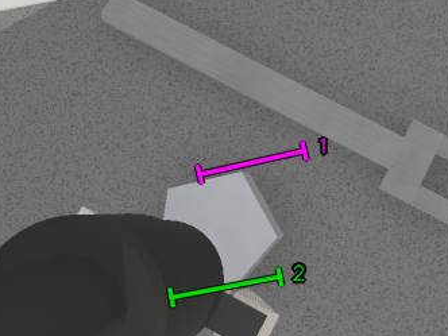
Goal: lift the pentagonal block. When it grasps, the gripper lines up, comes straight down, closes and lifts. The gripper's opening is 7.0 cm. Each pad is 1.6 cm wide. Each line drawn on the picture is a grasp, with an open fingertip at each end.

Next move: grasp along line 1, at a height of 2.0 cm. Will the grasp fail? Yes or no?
Yes
